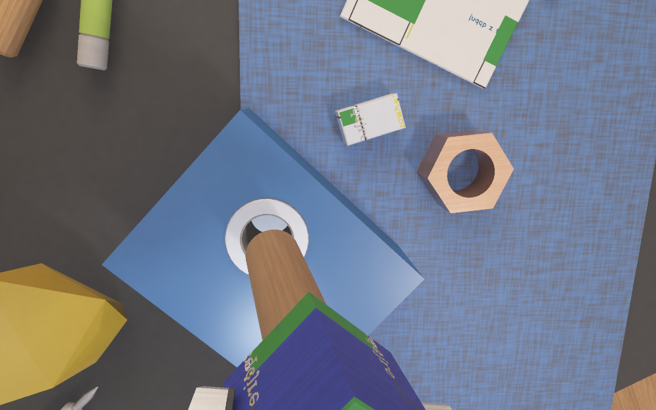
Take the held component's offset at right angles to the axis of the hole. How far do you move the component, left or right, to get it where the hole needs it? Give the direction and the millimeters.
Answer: 2.8 mm left

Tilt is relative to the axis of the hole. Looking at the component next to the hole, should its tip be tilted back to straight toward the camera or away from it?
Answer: Its tip should be tilted back away from the camera.

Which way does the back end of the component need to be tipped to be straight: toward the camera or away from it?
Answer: The back end needs to be tipped toward the camera.

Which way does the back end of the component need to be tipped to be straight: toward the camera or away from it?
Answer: The back end needs to be tipped toward the camera.

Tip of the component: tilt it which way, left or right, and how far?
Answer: 10.5° to the right

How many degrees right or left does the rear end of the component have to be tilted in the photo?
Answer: 10.5° left.

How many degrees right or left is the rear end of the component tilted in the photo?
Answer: 10.5° right.
